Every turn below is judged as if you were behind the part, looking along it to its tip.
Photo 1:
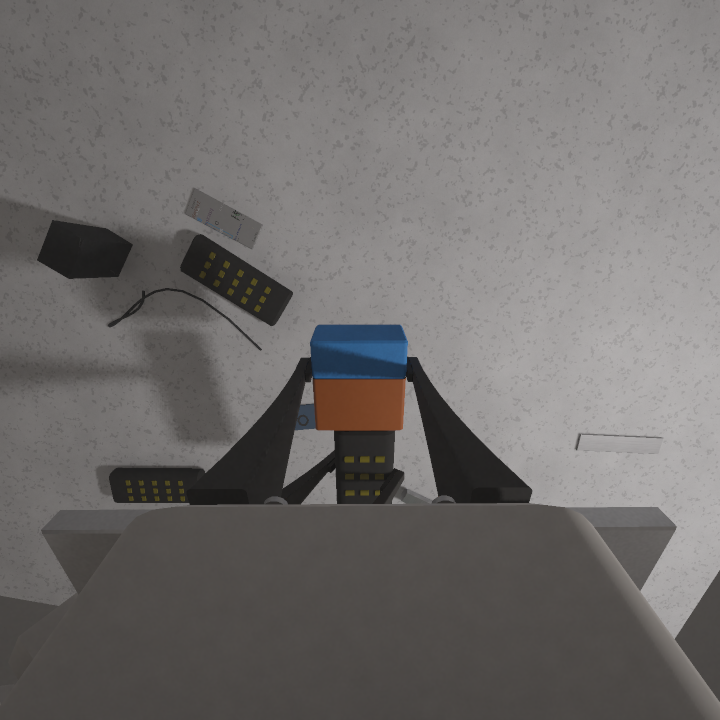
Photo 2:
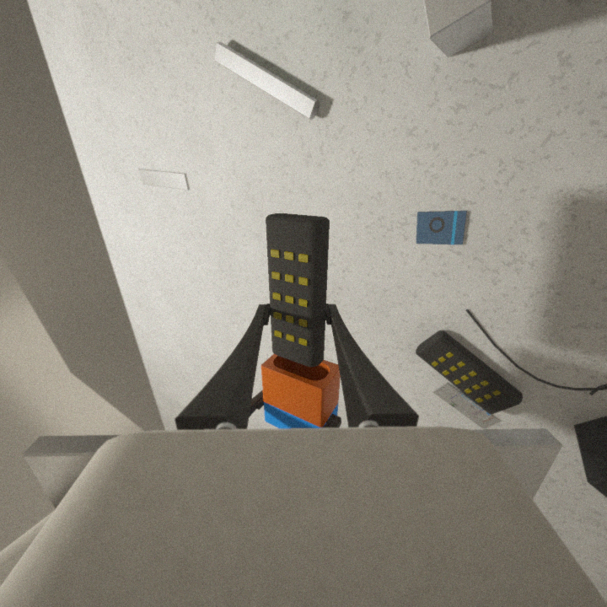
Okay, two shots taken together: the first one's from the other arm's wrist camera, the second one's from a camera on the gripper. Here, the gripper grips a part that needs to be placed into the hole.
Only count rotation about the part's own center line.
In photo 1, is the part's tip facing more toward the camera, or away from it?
Toward

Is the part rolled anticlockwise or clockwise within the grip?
Clockwise
